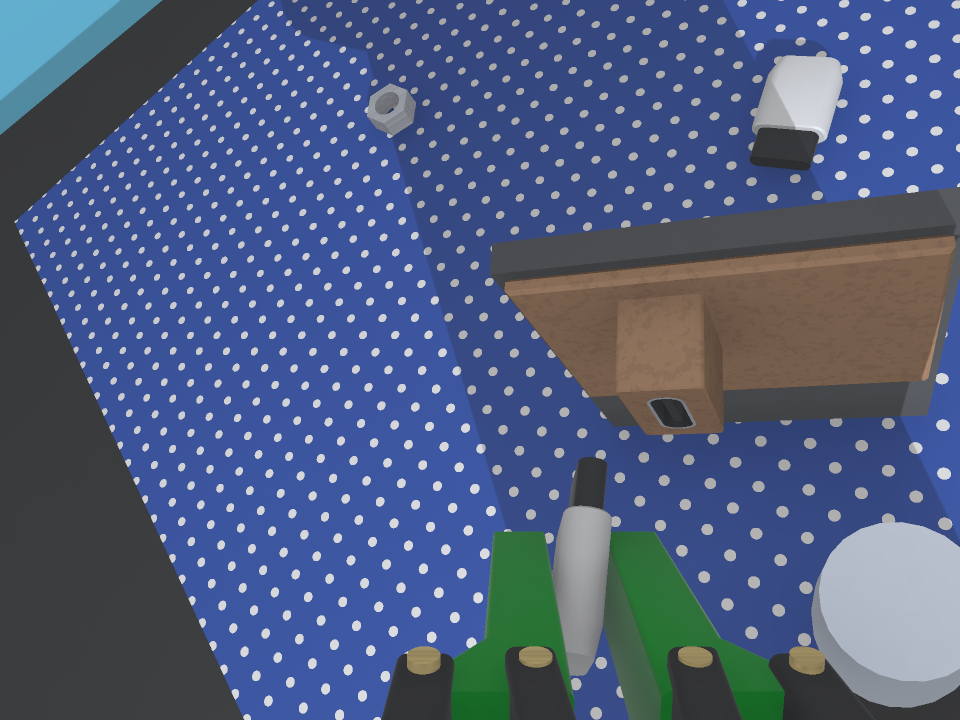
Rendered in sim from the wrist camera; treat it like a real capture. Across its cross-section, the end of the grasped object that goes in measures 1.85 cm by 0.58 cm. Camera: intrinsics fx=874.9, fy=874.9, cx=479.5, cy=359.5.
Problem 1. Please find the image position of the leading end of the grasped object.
[588, 475]
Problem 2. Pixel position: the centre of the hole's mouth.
[672, 413]
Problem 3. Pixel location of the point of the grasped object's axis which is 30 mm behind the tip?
[573, 625]
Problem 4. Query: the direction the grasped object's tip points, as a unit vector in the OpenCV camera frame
[0.16, -0.85, 0.50]
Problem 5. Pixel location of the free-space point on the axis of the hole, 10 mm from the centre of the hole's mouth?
[672, 462]
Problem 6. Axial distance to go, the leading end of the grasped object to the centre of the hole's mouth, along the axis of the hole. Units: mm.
13.1 mm
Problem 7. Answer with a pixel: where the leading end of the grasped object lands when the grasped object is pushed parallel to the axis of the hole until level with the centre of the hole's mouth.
[590, 413]
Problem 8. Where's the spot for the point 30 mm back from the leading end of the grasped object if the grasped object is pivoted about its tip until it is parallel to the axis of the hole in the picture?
[583, 631]
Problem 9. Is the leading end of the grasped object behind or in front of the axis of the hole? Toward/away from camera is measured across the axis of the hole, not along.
behind
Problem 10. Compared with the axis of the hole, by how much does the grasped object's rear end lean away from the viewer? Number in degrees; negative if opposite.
-10.0
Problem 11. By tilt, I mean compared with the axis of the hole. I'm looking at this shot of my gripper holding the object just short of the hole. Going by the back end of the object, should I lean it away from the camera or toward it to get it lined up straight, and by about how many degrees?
Away from the camera, 10.0°
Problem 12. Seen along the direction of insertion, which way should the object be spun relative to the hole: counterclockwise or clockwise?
It should be spun counterclockwise.
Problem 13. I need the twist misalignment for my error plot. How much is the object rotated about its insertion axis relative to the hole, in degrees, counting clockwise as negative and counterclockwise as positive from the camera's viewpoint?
-21.4°
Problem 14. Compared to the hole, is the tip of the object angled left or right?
Right.
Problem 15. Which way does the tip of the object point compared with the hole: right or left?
Right
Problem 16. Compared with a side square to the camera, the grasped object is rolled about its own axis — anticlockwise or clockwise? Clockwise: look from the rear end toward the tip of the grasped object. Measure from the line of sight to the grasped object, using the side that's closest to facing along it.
clockwise
